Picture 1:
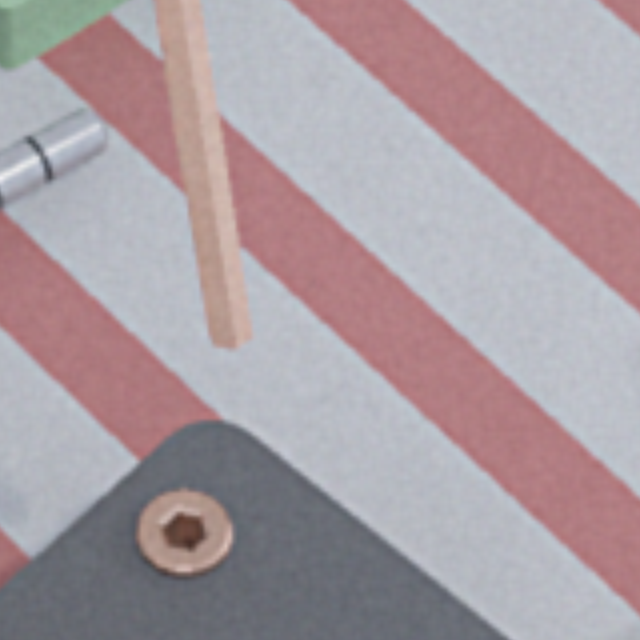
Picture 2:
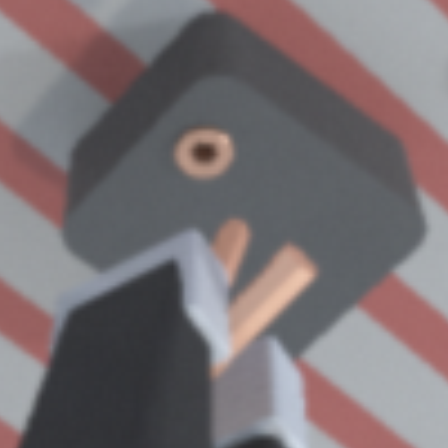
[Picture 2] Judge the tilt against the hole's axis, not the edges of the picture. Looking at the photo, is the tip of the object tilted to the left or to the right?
To the right.
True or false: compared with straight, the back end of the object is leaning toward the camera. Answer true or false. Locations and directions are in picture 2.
true
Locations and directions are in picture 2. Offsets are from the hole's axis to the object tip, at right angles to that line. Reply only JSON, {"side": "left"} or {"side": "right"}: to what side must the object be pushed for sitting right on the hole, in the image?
{"side": "left"}
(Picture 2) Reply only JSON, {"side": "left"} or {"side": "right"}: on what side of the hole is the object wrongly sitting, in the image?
{"side": "right"}
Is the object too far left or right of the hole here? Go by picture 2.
right
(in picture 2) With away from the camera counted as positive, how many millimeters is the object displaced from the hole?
-4.9 mm
